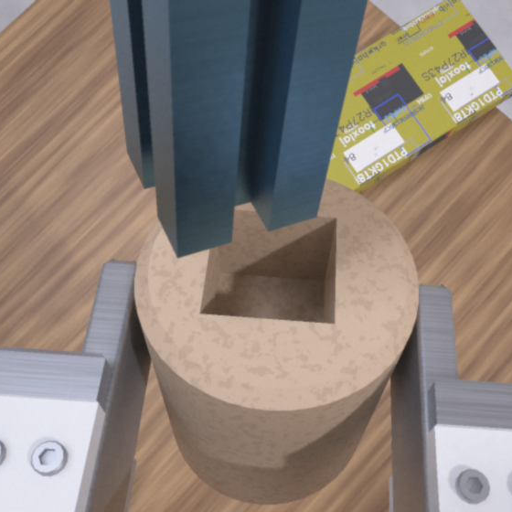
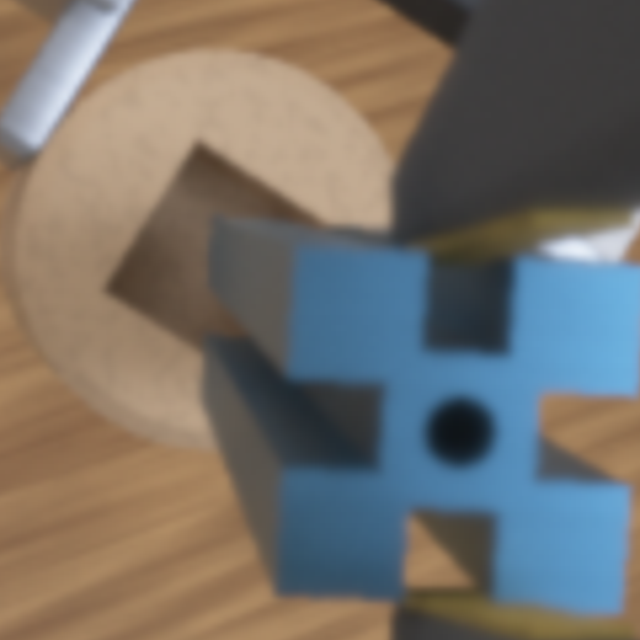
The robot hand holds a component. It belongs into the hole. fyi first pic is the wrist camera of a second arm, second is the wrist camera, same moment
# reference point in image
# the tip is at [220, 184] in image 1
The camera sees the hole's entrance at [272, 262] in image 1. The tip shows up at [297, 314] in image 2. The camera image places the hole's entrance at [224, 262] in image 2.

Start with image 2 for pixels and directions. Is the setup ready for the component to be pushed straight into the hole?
Not yet. Swing the component's back end 4.9° right, pivoting on its tip. Turn it 29.2° clockwise, as seen from its back end. Move the component 5.8 mm left and 5.4 mm toward the top of the picture. Then guide it straight in.
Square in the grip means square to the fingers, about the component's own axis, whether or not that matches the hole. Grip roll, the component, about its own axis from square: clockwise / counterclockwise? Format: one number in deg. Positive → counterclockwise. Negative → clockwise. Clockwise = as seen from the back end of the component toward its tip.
-3.1
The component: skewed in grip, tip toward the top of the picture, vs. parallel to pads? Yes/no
yes
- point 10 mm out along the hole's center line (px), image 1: [274, 224]
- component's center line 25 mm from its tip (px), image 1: [228, 20]
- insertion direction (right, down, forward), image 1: [-0.07, 0.54, 0.84]
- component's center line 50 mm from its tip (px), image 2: [341, 346]
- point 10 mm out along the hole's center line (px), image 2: [236, 263]
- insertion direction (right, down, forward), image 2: [-0.13, -0.08, 0.99]
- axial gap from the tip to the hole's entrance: 16.2 mm
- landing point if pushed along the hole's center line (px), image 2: [274, 309]
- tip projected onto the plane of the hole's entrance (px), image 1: [224, 251]
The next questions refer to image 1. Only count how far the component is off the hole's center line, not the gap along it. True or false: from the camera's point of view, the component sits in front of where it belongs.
False
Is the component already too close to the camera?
No
